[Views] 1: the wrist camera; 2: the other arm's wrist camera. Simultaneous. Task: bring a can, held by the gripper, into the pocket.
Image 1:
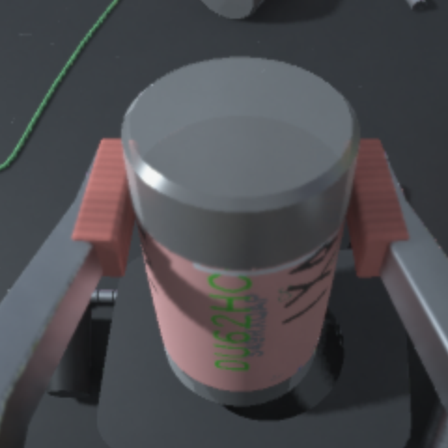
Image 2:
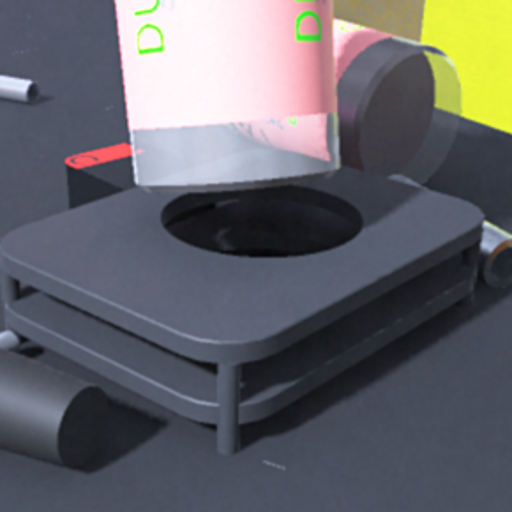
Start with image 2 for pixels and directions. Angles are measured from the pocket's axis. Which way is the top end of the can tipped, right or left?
It's tipped left.
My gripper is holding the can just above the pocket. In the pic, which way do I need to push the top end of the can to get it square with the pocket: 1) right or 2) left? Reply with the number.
1
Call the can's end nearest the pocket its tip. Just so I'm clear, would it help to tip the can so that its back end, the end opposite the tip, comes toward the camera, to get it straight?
Yes
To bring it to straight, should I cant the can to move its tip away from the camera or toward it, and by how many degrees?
Tip away from the camera, 15.2°
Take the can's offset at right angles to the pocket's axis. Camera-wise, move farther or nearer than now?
Farther
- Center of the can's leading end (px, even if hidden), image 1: (240, 341)
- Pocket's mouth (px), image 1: (269, 350)
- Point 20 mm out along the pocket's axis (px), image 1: (263, 338)
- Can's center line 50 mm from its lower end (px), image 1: (240, 261)
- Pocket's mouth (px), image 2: (261, 217)
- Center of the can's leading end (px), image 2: (238, 182)
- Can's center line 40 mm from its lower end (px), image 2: (225, 16)
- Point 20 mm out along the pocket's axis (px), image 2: (264, 143)
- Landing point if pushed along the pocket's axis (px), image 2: (237, 225)
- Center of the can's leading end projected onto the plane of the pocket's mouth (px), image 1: (245, 348)
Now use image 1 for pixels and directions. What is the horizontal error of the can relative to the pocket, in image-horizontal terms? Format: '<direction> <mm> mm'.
left 8.9 mm
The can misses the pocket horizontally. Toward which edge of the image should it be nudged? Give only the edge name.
right
